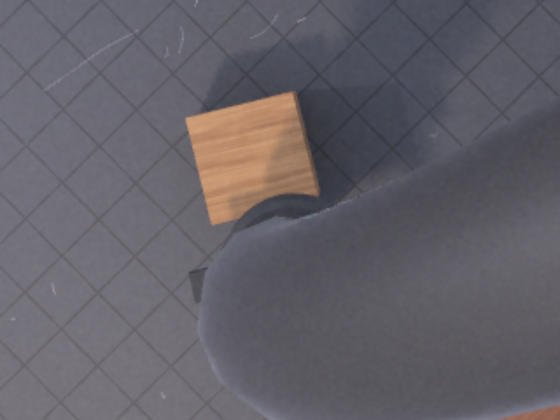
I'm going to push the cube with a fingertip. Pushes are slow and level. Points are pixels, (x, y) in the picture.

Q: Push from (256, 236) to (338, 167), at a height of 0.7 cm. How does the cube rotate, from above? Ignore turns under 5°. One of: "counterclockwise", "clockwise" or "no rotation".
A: counterclockwise
